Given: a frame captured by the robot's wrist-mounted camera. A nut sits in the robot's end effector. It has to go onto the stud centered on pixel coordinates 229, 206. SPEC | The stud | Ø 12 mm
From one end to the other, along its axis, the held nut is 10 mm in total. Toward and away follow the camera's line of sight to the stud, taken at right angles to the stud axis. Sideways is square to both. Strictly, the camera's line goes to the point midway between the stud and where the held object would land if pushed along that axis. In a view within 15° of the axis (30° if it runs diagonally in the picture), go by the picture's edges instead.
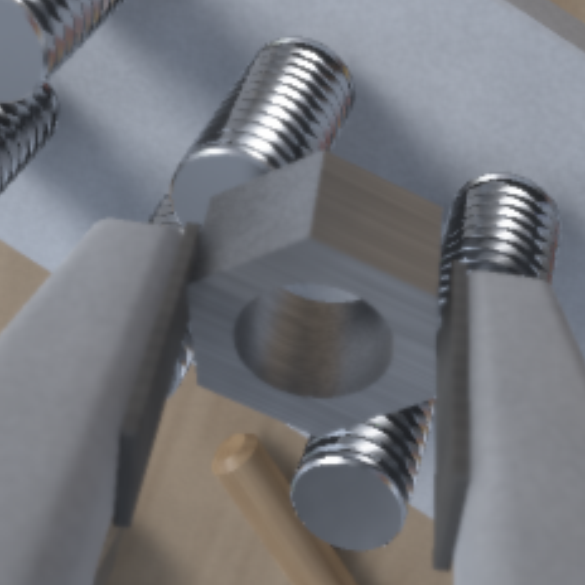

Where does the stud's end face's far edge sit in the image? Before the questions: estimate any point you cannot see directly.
(207, 252)
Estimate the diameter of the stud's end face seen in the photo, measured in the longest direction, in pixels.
129
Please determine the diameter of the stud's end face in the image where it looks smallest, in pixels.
103
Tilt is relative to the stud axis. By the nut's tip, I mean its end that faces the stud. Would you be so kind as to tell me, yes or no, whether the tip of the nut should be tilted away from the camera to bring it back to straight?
Yes
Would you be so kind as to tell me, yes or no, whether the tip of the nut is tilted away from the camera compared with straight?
No
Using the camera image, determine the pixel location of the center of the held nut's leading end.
(328, 248)
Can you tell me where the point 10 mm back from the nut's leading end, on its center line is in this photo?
(313, 340)
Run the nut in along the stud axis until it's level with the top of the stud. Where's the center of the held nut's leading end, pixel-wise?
(338, 225)
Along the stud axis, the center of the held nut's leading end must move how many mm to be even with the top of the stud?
3.4 mm
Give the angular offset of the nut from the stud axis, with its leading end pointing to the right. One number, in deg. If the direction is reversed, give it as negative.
-11
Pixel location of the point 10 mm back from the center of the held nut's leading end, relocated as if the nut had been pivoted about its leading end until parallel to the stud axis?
(294, 325)
